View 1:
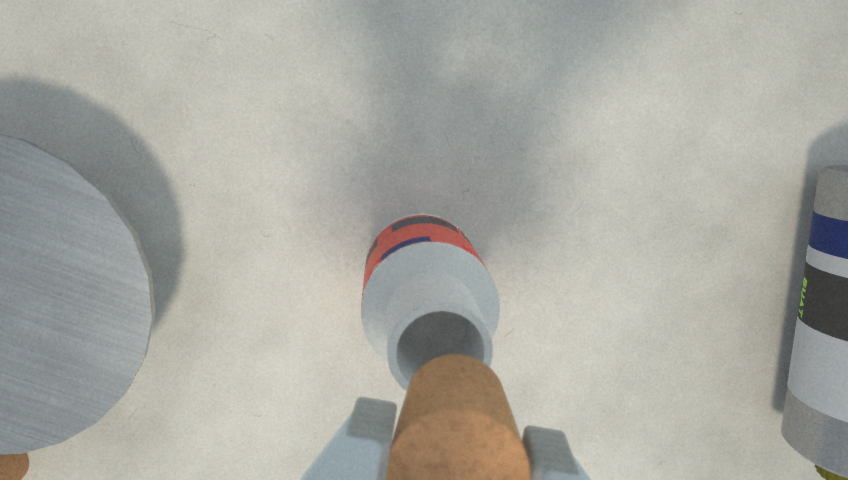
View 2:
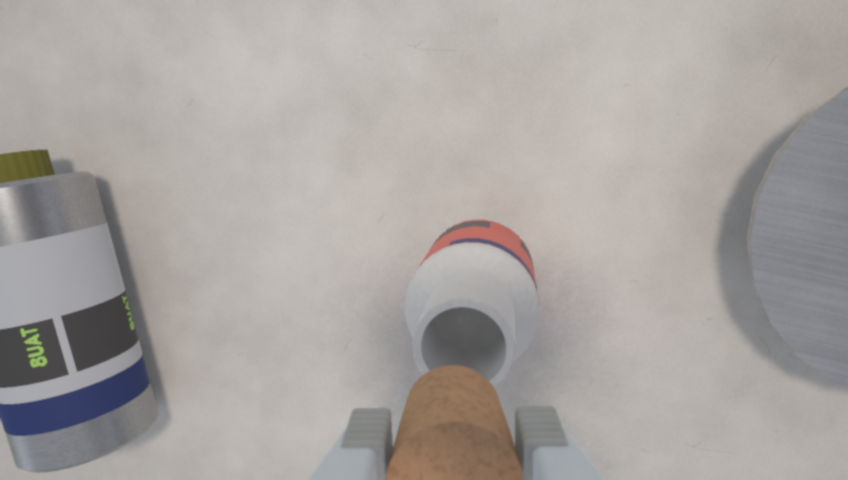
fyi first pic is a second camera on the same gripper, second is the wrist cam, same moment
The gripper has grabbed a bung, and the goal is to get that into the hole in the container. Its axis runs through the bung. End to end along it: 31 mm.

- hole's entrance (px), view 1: (440, 353)
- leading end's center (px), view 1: (455, 400)
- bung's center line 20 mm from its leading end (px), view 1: (456, 445)
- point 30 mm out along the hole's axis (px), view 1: (451, 402)
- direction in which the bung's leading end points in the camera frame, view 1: [0.04, -0.19, 0.98]
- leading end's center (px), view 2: (452, 409)
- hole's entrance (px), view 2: (463, 348)
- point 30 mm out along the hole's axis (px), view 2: (454, 392)
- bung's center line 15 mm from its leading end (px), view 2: (453, 442)
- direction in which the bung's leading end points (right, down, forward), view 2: [0.04, -0.19, 0.98]
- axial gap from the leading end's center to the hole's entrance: 34.0 mm
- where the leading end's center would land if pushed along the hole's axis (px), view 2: (463, 356)
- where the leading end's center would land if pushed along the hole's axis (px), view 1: (441, 345)
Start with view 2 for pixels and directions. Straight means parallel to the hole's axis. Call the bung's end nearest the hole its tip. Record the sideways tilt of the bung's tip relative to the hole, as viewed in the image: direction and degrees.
Left, 6°
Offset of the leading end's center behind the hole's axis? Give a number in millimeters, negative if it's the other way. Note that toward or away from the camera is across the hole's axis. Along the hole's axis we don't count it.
2.4
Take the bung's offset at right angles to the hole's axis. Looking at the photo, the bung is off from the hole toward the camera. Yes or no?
No
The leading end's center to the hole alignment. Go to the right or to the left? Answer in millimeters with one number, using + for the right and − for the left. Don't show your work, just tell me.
-0.6
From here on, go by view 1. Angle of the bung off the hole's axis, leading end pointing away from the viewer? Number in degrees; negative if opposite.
2
